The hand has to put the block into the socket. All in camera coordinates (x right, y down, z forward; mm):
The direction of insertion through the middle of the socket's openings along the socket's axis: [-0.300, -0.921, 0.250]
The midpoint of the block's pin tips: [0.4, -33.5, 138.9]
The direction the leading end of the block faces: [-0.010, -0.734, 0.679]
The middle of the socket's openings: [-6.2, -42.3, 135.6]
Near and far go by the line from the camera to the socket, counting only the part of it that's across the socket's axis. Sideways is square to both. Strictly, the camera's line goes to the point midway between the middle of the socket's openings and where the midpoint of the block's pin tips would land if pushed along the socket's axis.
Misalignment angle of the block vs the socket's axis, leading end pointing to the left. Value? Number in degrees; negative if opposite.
-11

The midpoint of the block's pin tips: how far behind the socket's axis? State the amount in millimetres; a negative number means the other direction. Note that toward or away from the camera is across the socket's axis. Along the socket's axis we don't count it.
6.1

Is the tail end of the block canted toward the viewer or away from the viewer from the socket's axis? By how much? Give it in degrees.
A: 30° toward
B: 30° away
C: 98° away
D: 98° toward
A
